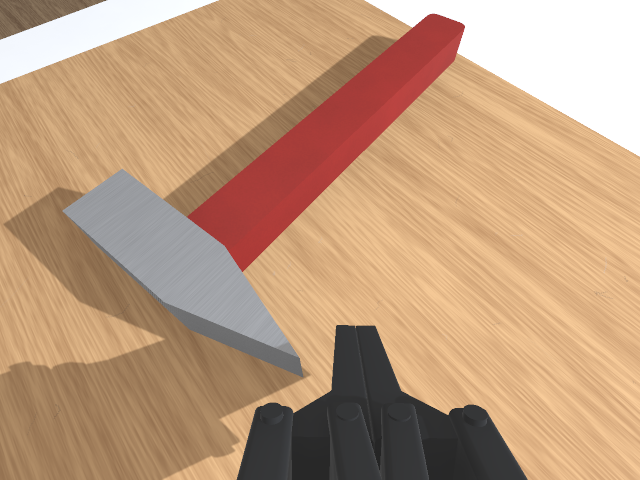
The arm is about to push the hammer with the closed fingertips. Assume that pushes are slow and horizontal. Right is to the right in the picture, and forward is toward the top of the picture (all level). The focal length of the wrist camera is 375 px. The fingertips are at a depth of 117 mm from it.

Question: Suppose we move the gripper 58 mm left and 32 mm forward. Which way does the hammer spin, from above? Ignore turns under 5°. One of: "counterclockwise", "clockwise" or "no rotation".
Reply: clockwise

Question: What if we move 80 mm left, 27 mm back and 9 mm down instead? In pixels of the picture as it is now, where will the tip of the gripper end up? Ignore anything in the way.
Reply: (88, 453)

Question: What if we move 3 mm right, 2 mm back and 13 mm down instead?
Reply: (362, 371)

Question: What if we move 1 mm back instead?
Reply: (355, 357)
